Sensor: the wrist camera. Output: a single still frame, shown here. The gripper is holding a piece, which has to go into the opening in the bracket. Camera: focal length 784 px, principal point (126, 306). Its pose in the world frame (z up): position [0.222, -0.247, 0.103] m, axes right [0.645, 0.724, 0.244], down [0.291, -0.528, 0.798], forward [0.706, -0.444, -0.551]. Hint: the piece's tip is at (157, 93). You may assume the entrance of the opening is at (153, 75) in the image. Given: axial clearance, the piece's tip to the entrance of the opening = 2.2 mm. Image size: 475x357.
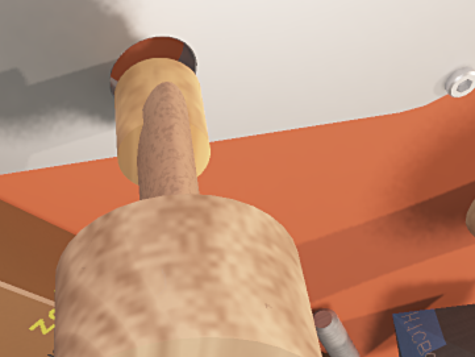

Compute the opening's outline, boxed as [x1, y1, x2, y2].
[110, 37, 195, 110]
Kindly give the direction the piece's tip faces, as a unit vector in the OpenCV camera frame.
[-0.04, -0.79, 0.61]
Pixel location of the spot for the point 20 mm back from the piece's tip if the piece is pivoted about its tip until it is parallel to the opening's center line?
(196, 187)
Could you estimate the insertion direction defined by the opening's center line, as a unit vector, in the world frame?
[0.00, 0.00, -1.00]
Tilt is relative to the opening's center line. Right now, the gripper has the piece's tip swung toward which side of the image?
Right
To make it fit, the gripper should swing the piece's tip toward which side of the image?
Left
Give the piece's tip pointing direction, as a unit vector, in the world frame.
[0.17, 0.12, -0.98]
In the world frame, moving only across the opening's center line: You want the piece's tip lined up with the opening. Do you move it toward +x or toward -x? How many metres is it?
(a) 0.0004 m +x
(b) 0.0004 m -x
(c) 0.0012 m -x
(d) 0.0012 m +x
c
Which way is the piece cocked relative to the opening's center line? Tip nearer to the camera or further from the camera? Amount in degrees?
Further, 6.5°
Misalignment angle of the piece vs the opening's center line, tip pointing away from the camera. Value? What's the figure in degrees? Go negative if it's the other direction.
6.5
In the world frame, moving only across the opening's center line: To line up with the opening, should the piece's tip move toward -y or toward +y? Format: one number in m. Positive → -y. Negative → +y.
-0.0010
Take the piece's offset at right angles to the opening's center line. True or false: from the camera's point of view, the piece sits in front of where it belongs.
False
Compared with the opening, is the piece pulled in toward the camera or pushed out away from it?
Pushed out
